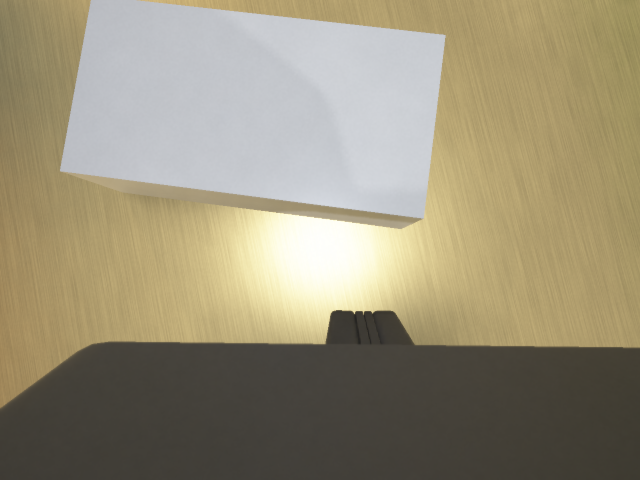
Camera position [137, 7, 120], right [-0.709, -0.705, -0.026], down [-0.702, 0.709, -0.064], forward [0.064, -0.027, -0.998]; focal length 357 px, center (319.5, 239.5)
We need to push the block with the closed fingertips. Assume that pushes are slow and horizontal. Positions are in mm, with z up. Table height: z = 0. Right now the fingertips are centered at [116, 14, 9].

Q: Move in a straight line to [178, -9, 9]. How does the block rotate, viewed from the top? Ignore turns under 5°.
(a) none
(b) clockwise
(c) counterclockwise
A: c
